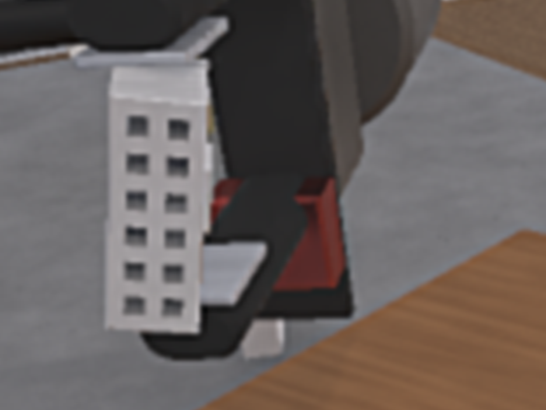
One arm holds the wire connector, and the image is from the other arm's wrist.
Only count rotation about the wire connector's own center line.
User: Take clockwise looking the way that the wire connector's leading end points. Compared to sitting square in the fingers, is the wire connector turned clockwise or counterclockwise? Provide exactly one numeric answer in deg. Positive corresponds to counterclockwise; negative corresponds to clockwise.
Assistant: +12.5
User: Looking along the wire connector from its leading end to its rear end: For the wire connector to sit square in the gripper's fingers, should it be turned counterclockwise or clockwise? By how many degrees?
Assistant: 12.5° counterclockwise
